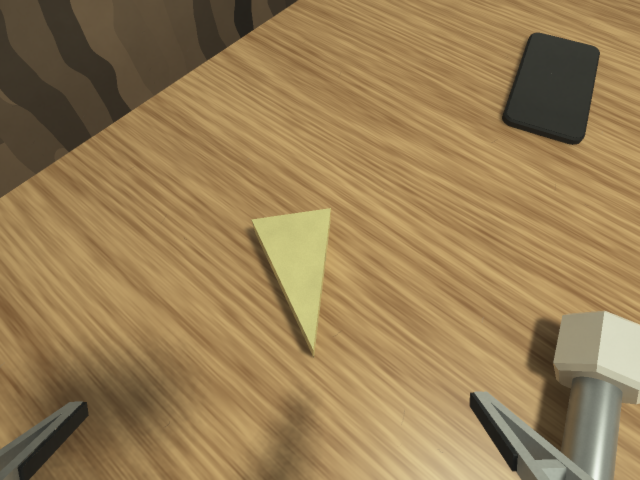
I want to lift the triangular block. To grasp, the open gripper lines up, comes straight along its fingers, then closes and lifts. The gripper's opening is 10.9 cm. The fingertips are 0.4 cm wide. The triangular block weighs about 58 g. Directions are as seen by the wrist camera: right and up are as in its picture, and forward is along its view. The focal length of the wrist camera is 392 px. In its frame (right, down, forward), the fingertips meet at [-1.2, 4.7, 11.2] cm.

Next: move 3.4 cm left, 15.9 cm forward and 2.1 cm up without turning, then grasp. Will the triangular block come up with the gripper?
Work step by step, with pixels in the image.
Open fingertips: [174, 278] and [332, 275]
Their height above the table: 1.5 cm
Way in: clear.
The fingers overlap it by 1.1 cm from their tips.
Width at the pads: 2.8 cm
Once gripped, the pads press on it about 15° from head-on.
Weight: about 58 g
Center of mass: [298, 260]
The pads can hold that.
Answer: Yes.

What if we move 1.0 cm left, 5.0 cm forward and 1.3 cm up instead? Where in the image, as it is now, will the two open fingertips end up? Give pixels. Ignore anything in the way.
[137, 323] and [400, 317]

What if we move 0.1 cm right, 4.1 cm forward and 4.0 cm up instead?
[151, 261] and [431, 255]

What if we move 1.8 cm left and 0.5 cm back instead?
[10, 416] and [409, 406]

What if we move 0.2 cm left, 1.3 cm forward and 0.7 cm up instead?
[106, 367] and [447, 358]
